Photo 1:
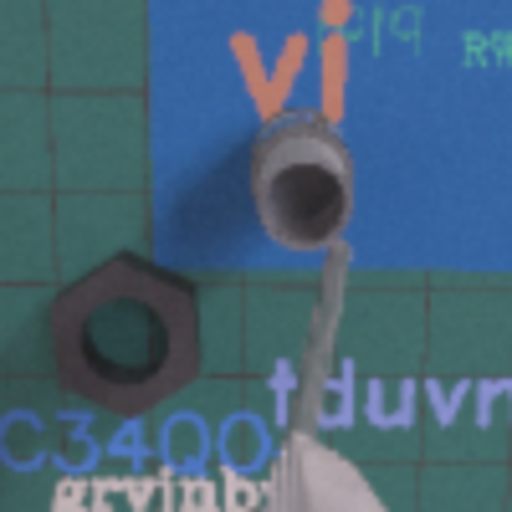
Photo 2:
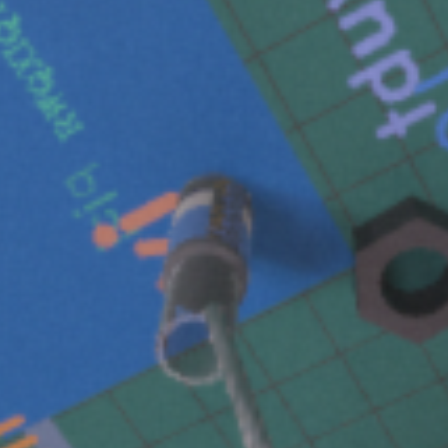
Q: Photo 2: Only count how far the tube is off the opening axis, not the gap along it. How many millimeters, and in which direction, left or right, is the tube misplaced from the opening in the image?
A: 2.7 mm, right

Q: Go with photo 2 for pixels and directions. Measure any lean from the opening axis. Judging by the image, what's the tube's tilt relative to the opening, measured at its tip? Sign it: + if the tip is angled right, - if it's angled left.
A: -12°

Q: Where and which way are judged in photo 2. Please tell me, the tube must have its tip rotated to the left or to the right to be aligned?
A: To the right.

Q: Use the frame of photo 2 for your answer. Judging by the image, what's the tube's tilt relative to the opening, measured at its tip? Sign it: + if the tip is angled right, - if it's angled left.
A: -12°

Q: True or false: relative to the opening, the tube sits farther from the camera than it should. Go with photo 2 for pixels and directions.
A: False

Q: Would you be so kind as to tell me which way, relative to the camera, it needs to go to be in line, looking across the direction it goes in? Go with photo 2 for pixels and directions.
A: Away from the camera
